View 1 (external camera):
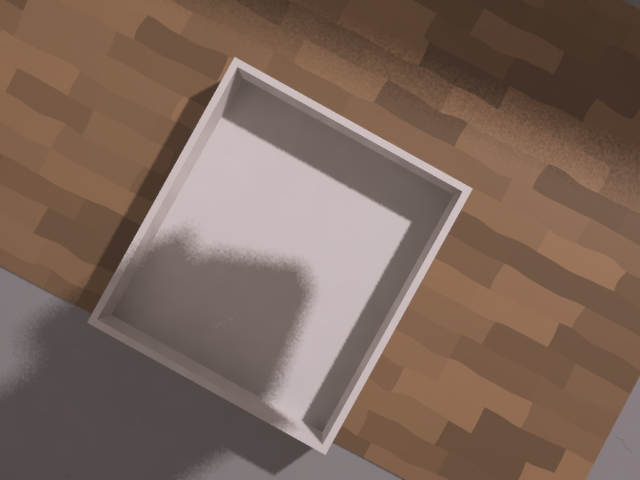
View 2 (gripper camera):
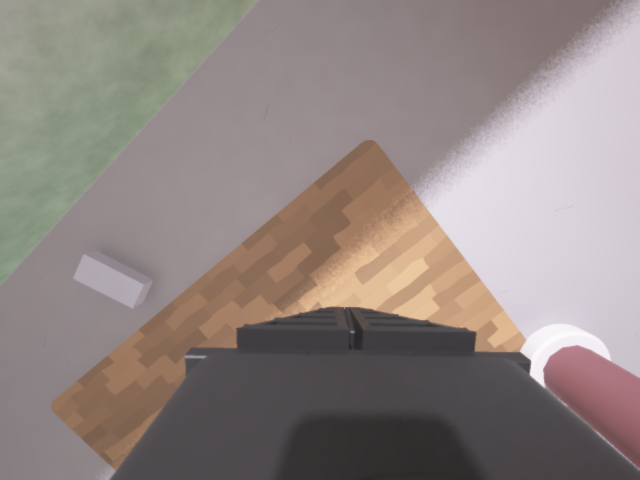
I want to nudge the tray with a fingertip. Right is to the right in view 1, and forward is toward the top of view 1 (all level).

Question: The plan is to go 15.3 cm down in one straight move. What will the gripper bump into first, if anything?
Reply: Nothing
